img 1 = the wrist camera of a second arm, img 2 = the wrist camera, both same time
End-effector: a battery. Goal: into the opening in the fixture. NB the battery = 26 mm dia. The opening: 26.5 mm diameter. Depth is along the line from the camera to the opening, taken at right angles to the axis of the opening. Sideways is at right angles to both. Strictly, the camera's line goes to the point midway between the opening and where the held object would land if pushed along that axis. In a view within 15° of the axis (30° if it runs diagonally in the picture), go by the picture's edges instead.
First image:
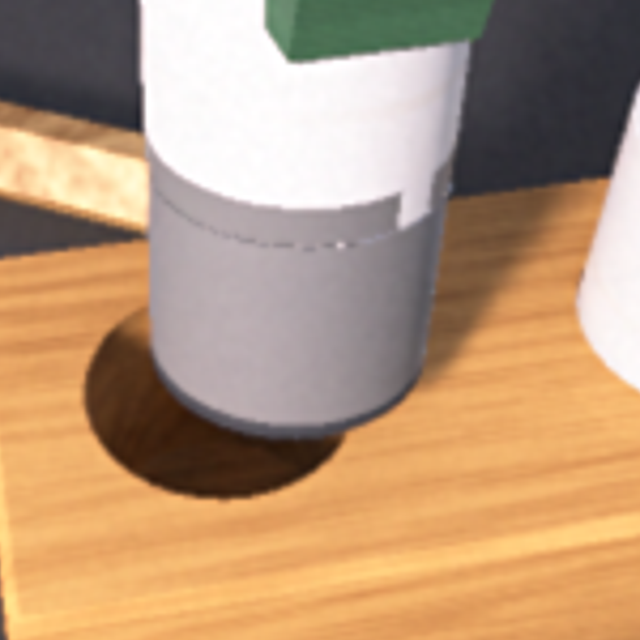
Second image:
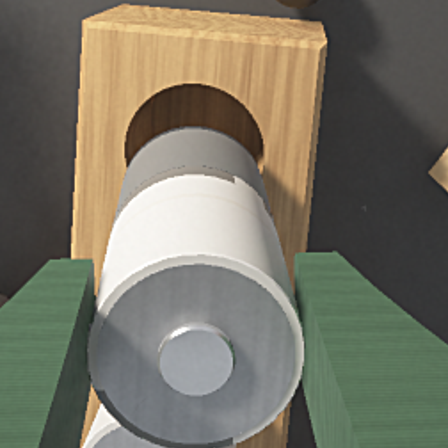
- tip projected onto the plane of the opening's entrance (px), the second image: (195, 187)
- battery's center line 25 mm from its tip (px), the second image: (194, 257)
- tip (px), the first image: (287, 347)
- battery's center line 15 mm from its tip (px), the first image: (295, 216)
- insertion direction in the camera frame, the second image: [0.12, -0.14, 0.98]
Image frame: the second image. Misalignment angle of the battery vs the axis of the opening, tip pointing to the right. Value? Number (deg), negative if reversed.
-8.6
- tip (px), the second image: (193, 193)
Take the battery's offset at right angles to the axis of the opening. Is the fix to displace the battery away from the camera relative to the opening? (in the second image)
No
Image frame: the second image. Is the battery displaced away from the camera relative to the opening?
Yes
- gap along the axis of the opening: 3.5 mm
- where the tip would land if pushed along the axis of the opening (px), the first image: (285, 371)
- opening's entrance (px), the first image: (220, 387)
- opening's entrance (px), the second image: (193, 152)
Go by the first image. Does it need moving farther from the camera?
No.
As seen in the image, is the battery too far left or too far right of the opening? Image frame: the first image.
Too far right
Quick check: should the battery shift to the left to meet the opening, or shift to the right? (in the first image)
It should shift to the left.
